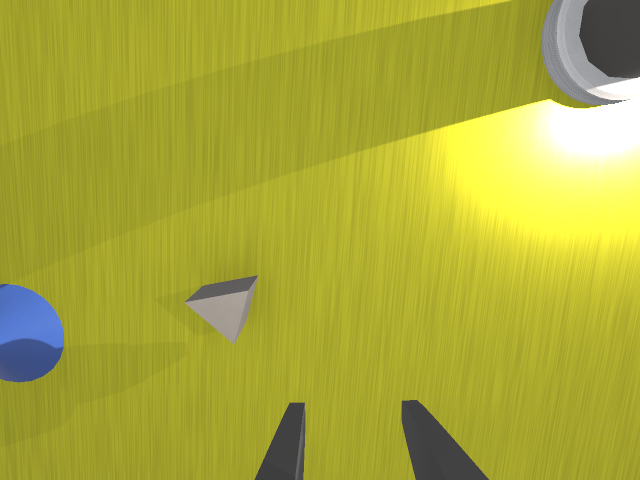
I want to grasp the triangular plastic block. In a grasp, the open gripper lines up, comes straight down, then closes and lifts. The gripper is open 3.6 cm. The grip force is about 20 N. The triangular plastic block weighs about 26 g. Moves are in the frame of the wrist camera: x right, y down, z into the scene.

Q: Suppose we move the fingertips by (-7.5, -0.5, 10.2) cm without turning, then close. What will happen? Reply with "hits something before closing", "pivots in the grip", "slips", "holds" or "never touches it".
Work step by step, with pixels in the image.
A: Open fingertips: (194, 332) and (250, 331)
Their height above the table: 4.5 cm
Way in: clear.
Between the pads: nothing. They close 0.5 cm short of it.
Answer: never touches it
